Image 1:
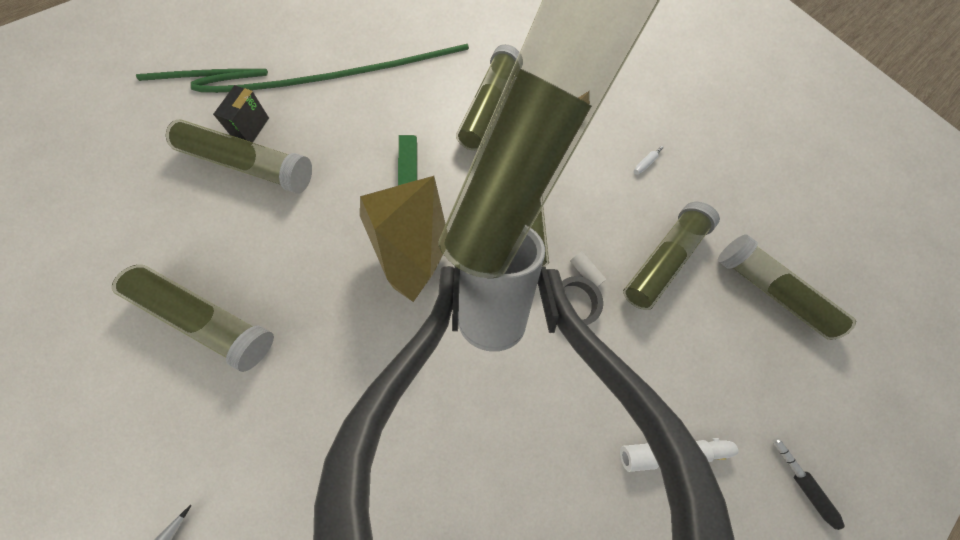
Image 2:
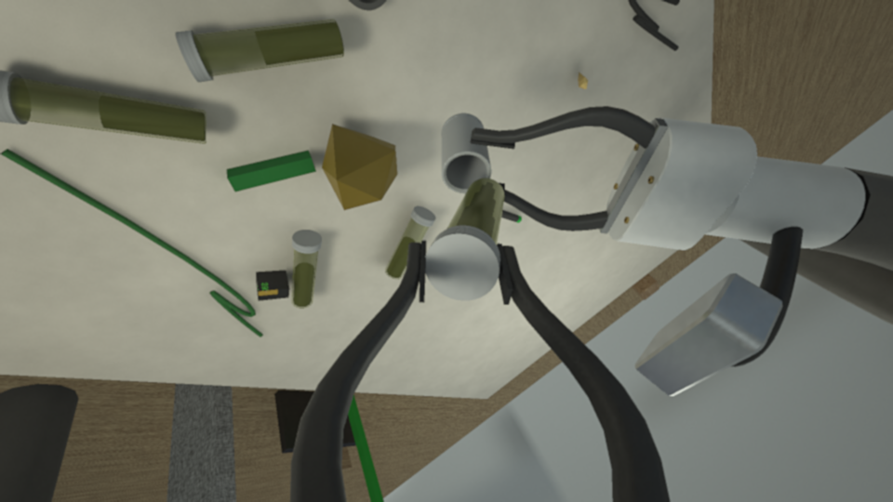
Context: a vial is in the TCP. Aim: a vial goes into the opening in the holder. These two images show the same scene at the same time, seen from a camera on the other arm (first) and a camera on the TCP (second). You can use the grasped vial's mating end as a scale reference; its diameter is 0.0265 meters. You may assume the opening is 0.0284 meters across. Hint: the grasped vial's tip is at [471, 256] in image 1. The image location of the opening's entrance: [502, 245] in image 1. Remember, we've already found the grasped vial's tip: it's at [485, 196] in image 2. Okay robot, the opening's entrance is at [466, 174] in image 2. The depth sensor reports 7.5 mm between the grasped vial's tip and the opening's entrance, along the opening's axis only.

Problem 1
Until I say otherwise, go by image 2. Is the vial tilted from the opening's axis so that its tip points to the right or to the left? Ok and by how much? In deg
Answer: 8 deg right

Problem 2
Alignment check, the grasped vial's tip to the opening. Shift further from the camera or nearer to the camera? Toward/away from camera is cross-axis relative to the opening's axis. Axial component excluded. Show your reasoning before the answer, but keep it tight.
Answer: Image 2: tip at [485, 196], opening at [466, 174]
Image 1: tip at [471, 256], opening at [502, 245]
Let g be the gap along the axis, d the offset away from image 2's camera, and s the offset to the right in image 2
s ≈ 11.1 mm
In image 2 it looks 16.6 mm out along the axis: 0.58 g + 0.82 d - 0.03 s = 16.6
In image 1 it looks -5.5 mm out along the axis: 0.73 g - 0.25 d - 0.64 s = -5.5
Solving: g = 7.5 mm, d = 15.4 mm
Answer: nearer

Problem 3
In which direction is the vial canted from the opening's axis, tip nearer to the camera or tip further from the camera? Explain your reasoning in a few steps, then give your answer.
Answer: Tip at [485, 196]
50 mm back along its center line: [477, 220]
If it were straight, that would be at [493, 248]
The difference has a component of 23.8 px nearer to the camera
At about 1.19 px/mm, that's 23.8 / 1.19 = 20.0 mm
Its rear end leans asin(20.0 / 50) = 24° that way, so its tip points further from the camera
Answer: further
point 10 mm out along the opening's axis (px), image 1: [505, 226]
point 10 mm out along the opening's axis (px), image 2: [467, 182]
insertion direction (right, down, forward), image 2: [-0.02, -0.74, 0.67]
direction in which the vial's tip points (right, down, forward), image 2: [0.19, -0.42, 0.89]
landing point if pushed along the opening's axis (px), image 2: [484, 189]
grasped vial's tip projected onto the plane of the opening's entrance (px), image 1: [471, 270]

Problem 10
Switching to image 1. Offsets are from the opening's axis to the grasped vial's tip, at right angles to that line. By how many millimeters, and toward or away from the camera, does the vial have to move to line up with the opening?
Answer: 15.5 mm away from the camera.

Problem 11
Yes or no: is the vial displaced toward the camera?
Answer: Yes

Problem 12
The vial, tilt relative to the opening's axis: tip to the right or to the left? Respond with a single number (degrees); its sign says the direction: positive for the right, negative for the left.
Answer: -20
